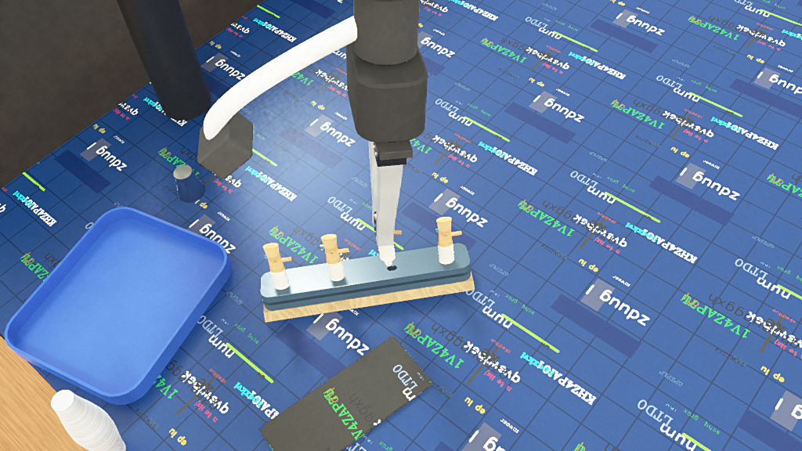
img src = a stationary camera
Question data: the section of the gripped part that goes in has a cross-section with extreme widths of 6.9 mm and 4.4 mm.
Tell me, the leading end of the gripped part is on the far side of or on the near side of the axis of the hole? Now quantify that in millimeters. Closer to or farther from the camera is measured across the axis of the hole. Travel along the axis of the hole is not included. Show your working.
Tip at (388, 265), hole at (391, 267)
Gap along the axis ≈ 9.8 mm
Pushed straight in, it lands at (390, 273)
Its miss has a component of 5.2 px to the near side
Scale that way ≈ 0.88 px/mm
Offset = 5.2 / 0.88 = 5.9 mm
So: Near side, 5.9 mm

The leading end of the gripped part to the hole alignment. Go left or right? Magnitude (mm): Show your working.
Tip at (388, 265), hole at (391, 267)
Gap along the axis ≈ 9.8 mm
Pushed straight in, it lands at (390, 273)
Its miss has a component of 2.7 px left
Scale that way ≈ 1.2 px/mm
Offset = 2.7 / 1.2 = 2.3 mm
So: Right, 2.3 mm
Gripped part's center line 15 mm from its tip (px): (387, 252)
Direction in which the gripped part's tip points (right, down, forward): [0.09, 0.72, 0.69]
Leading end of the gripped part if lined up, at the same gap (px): (390, 259)
